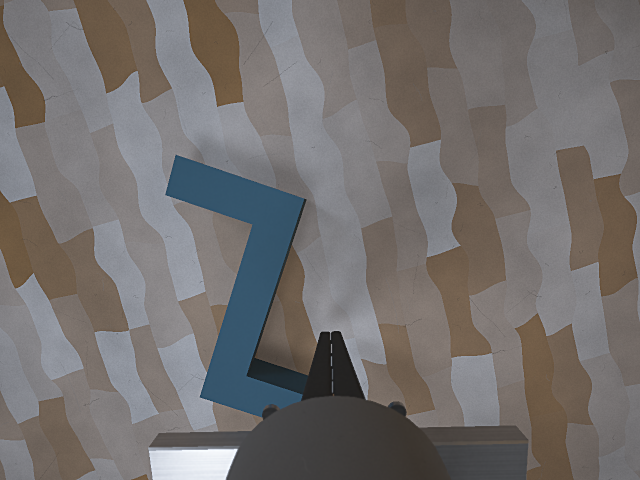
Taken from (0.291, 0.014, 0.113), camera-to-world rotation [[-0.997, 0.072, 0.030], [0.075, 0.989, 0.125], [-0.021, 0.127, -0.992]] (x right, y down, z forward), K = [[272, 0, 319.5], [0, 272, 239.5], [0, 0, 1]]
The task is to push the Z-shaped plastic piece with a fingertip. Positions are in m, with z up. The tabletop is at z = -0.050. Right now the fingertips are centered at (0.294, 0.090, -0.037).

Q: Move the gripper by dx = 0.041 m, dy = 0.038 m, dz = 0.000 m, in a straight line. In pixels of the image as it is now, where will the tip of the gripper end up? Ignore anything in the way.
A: (266, 402)

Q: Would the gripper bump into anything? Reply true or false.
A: true
